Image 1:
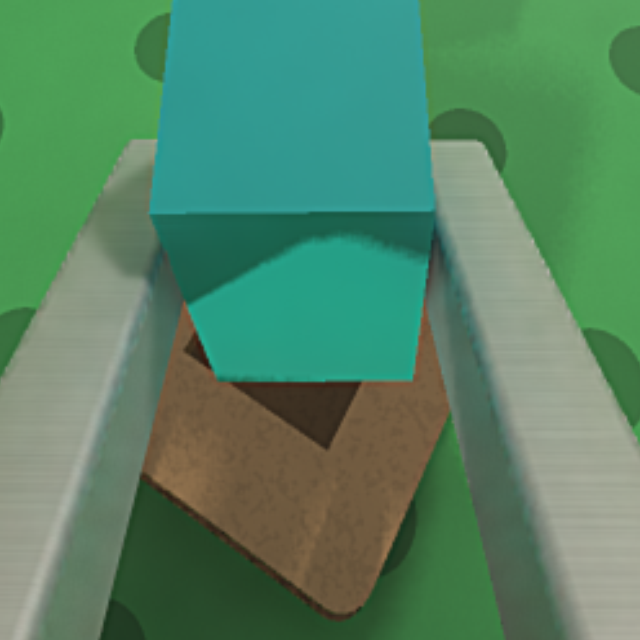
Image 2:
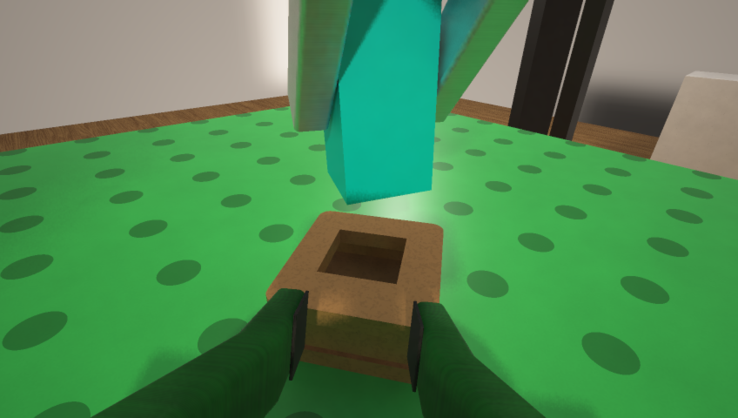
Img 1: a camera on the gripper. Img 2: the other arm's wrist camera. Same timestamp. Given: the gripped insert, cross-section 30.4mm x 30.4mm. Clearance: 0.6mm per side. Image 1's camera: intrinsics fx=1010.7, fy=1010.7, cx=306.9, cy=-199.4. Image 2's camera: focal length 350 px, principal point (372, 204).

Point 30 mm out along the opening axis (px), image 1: (296, 271)
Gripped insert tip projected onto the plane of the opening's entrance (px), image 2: (373, 255)
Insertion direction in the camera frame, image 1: [0.00, 0.66, 0.75]

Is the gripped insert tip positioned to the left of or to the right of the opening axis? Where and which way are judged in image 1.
Right

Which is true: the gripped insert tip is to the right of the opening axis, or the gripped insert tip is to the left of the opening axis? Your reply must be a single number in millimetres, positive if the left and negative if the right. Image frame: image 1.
-3.0
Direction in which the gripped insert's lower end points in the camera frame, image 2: [0.03, 0.89, 0.46]
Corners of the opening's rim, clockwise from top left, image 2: (339, 229), (406, 238), (396, 284), (316, 271)

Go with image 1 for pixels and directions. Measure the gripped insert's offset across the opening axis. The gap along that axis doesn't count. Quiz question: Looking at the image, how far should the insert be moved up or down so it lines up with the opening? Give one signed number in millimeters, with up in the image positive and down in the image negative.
+2.5 mm

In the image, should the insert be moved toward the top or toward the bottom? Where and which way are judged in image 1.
Top
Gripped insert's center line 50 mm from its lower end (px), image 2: (372, 30)
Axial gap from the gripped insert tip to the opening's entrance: 34.7 mm
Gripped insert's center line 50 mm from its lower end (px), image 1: (301, 149)

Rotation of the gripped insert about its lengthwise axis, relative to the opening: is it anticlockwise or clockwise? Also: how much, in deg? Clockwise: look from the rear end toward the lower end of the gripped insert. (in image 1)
Anticlockwise, 30°
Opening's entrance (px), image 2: (365, 253)
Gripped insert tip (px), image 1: (314, 278)
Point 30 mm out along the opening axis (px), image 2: (366, 189)
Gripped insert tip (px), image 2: (376, 180)
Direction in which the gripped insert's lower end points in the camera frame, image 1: [0.04, 0.68, 0.73]
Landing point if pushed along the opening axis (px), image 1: (313, 333)

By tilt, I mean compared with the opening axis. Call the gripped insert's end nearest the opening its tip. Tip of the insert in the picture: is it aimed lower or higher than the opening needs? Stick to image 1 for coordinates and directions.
lower

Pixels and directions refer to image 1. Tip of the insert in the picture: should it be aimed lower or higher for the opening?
higher
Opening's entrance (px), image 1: (297, 319)
